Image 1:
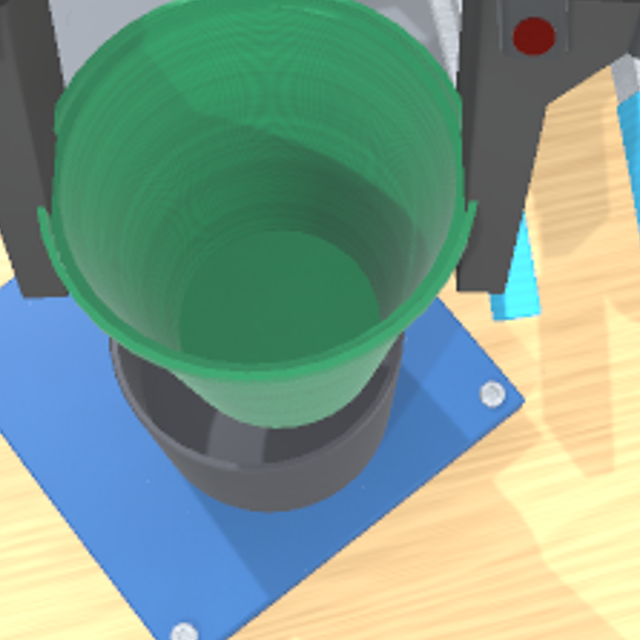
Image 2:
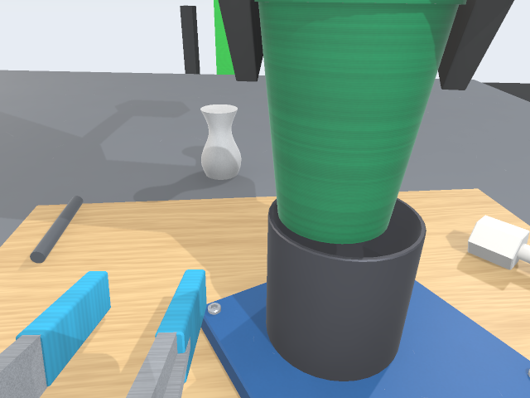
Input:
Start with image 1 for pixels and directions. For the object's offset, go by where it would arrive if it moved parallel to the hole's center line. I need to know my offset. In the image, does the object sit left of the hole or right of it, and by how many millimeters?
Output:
Right of it, 4.1 mm

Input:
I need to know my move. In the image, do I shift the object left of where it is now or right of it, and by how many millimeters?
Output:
Left of it, 4.1 mm
